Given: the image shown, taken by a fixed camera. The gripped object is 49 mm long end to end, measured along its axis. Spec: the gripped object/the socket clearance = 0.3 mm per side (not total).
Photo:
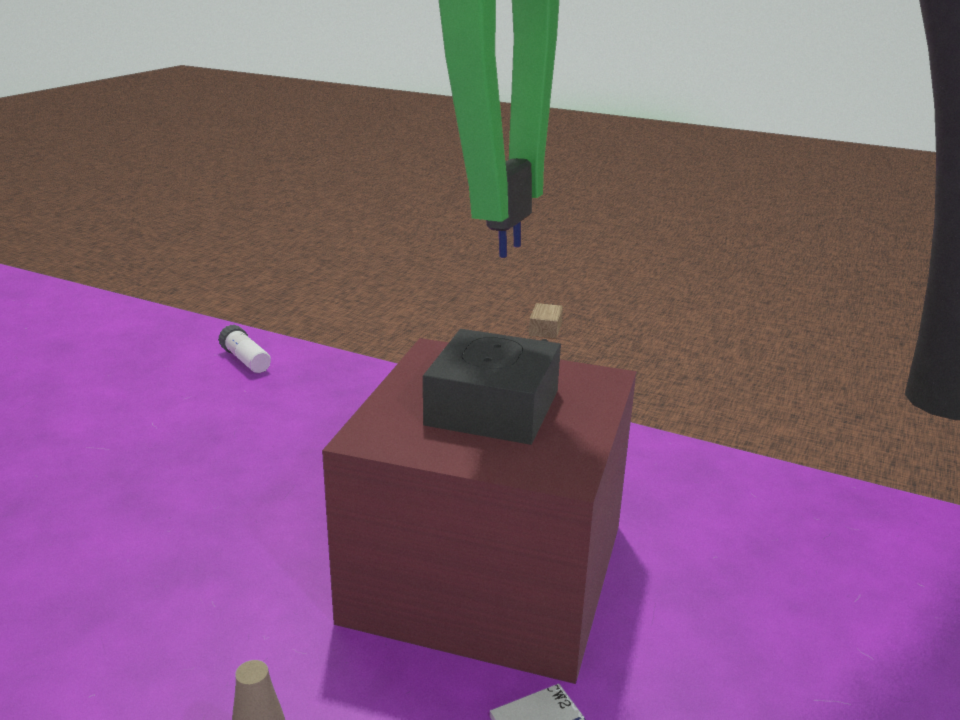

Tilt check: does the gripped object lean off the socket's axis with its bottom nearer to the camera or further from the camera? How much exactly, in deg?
nearer, 1 deg
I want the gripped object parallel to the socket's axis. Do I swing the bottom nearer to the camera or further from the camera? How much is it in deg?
further, 1 deg
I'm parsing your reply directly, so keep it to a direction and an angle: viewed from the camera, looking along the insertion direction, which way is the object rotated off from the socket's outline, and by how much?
clockwise 9°
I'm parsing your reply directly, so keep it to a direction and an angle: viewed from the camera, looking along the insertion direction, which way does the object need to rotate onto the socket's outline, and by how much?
counterclockwise 9°
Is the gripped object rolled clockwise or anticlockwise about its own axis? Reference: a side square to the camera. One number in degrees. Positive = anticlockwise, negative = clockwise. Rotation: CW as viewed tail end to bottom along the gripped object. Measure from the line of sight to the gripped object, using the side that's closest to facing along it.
-25
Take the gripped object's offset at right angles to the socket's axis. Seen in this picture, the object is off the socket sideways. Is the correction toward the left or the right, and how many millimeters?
Toward the left, 8.0 mm
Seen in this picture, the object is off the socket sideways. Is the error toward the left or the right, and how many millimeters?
Toward the right, 8.0 mm
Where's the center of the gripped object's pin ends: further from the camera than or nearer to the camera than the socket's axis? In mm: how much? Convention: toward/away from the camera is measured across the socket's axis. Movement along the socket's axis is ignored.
further, 12.7 mm
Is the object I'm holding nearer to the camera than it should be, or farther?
It's farther than it should be.
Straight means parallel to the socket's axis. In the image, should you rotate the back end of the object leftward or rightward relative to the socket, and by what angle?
Rightward, 3°
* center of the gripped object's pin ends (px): (510, 251)
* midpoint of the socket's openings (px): (492, 352)
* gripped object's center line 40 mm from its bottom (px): (508, 181)
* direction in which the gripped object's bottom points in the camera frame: [0.04, 0.90, 0.43]
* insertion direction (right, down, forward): [-0.02, 0.89, 0.45]
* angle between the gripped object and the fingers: 0 deg
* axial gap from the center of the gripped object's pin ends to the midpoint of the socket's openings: 56.9 mm
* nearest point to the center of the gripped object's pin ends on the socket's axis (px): (495, 259)
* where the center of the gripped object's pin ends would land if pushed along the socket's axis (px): (506, 343)
